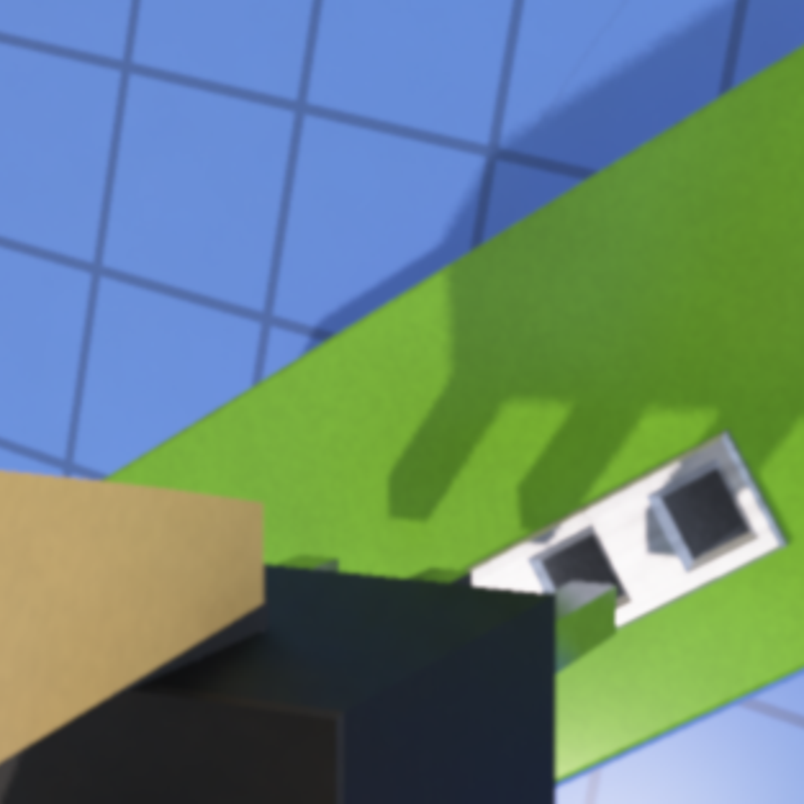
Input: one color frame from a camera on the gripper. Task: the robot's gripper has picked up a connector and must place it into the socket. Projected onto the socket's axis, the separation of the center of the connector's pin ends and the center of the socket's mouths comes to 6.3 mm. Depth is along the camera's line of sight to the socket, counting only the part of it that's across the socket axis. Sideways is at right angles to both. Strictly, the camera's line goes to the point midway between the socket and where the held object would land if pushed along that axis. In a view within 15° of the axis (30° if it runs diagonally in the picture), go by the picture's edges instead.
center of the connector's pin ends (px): [451, 592]
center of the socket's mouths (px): [578, 579]
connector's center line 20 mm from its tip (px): [303, 664]
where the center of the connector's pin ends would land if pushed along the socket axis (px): [490, 570]
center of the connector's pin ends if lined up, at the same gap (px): [544, 602]
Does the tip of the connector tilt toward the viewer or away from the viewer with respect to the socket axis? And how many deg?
1° away
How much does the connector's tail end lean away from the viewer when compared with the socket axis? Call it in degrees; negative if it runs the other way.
-1
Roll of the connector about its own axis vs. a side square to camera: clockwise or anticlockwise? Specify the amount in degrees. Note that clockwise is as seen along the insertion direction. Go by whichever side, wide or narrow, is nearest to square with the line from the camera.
28° clockwise
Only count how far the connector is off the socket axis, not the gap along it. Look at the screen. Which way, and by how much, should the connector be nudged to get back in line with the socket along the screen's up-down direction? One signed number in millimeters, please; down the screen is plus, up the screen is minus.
+4 mm
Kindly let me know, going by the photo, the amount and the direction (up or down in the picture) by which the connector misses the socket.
Up, 4 mm
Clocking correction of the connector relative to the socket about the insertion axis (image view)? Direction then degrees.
CCW 29 deg
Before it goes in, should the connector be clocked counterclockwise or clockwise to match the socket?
counterclockwise
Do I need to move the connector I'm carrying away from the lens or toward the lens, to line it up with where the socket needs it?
I need to move it toward the lens.
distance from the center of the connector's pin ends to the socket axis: 8 mm
